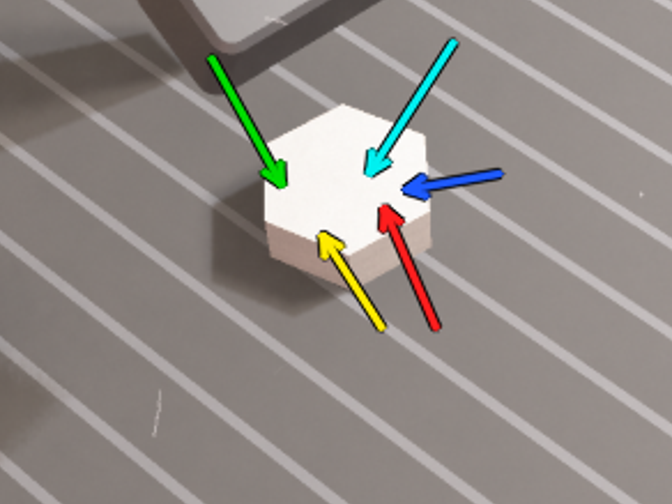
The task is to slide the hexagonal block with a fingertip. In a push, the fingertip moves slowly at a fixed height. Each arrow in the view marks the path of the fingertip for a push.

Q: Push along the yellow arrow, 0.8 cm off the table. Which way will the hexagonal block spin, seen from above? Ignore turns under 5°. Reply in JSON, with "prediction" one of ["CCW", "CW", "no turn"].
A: {"prediction": "CW"}
